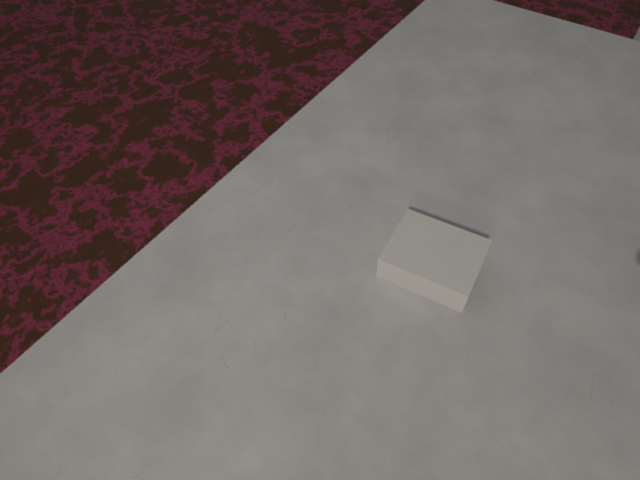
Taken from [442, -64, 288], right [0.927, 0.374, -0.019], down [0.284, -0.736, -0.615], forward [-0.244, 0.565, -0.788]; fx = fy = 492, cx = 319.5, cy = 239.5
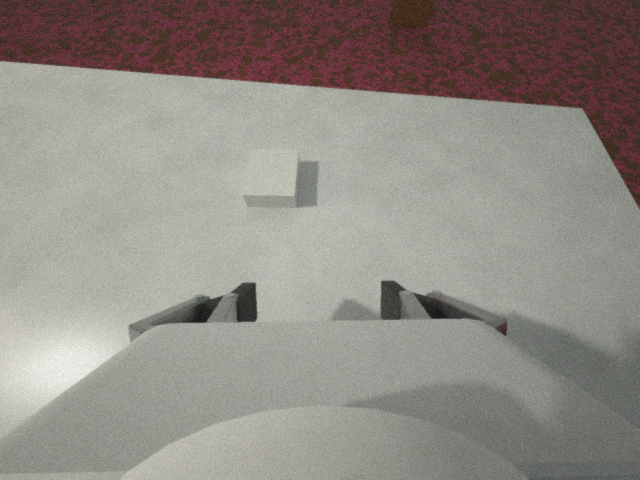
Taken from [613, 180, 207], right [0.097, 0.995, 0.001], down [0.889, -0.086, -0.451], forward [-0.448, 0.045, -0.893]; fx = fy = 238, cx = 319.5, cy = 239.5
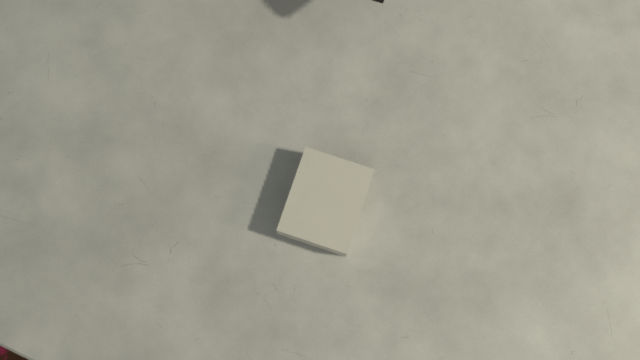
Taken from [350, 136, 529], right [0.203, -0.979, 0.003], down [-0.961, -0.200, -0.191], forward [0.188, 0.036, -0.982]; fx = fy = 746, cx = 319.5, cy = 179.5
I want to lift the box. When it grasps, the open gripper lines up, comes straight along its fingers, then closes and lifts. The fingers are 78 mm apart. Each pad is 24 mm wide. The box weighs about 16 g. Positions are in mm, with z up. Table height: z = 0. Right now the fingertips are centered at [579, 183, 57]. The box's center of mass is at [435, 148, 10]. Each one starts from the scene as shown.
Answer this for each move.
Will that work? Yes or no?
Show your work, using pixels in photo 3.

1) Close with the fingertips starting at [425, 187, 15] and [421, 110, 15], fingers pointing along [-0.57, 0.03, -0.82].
Open fingertips: [267, 202] and [376, 230]
Their height above the table: 15 mm
Way in: clear.
The fingers overlap it by 14 mm from their tips.
Width at the pads: 52 mm
Once gripped, the pads press on it about 5° from head-on.
Weight: about 16 g
Center of mass: [325, 201]
The pads can hold that.
Answer: Yes

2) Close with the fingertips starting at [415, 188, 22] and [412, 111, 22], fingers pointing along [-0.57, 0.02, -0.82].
Open fingertips: [262, 215] and [372, 242]
Their height above the table: 22 mm
Way in: clear.
The fingers overlap it by 6 mm from their tips.
Width at the pads: 51 mm
Once gripped, the pads press on it about 5° from head-on.
Weight: about 16 g
Center of mass: [325, 201]
The pads can hold that.
Answer: Yes

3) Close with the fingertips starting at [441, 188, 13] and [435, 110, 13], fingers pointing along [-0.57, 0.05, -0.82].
Open fingertips: [271, 181] and [378, 212]
Their height above the table: 13 mm
Way in: clear.
The fingers overlap it by 17 mm from their tips.
Width at the pads: 50 mm
Once gripped, the pads press on it head-on.
Weight: about 16 g
Center of mass: [325, 201]
The pads can hold that.
Answer: Yes

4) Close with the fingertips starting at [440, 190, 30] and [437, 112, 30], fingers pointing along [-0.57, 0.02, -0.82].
Open fingertips: [266, 177] and [378, 205]
Their height above the table: 30 mm
Way in: clear.
Between the pads: nothing. They close 4 mm short of it.
Answer: No

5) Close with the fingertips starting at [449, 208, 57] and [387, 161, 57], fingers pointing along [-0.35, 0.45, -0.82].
Open fingertips: [239, 151] and [291, 259]
Their height above the table: 57 mm
Way in: clear.
Between the pads: nothing. They close 51 mm to the side of it.
Answer: No
